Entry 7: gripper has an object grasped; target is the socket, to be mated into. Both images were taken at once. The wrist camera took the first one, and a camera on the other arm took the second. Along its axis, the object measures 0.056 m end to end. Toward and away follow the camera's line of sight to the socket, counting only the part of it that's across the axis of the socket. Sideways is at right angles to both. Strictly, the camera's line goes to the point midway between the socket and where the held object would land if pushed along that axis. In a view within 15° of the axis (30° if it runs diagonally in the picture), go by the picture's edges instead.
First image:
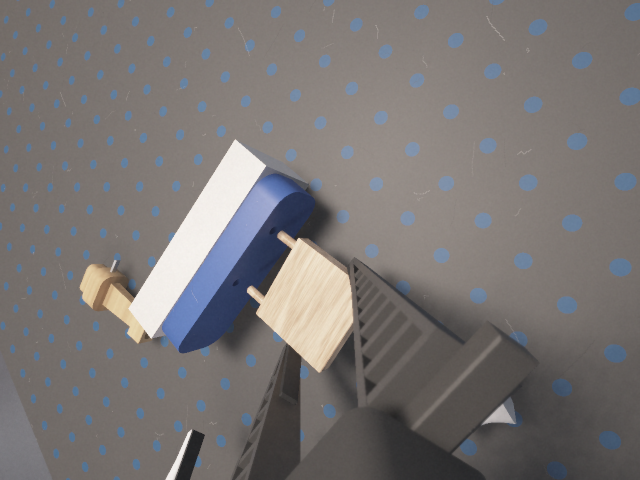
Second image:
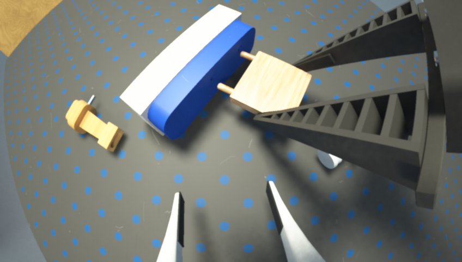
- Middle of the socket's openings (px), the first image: [254, 257]
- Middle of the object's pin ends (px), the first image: [264, 261]
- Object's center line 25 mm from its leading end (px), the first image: [299, 290]
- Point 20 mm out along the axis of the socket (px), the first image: [281, 283]
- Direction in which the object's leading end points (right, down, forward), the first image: [-0.73, -0.55, 0.40]
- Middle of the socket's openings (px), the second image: [227, 62]
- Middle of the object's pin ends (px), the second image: [230, 68]
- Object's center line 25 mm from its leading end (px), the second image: [260, 82]
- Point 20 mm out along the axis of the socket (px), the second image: [250, 75]
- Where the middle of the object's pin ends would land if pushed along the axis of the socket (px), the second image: [226, 66]
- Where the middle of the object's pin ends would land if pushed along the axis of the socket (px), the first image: [260, 257]
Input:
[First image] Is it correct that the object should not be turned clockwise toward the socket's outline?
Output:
No
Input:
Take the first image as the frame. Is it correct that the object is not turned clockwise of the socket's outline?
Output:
Yes
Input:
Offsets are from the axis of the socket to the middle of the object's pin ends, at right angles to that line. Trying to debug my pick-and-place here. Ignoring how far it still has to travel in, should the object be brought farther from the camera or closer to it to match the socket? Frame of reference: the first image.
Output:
Closer
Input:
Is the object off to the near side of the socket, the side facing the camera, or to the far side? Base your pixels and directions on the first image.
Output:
far
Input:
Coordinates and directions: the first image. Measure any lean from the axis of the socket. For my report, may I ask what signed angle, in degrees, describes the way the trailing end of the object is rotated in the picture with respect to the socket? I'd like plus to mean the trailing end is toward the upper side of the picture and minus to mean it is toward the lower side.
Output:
+4°
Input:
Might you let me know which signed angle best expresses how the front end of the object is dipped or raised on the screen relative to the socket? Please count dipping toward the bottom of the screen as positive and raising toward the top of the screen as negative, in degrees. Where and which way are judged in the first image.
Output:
+4°
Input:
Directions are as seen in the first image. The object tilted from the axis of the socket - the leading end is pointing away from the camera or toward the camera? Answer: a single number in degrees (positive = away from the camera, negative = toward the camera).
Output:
4
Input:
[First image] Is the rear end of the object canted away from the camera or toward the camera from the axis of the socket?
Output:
Toward
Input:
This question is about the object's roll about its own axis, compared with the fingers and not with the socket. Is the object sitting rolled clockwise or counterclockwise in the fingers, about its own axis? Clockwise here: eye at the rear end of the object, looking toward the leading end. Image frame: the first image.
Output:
Counterclockwise
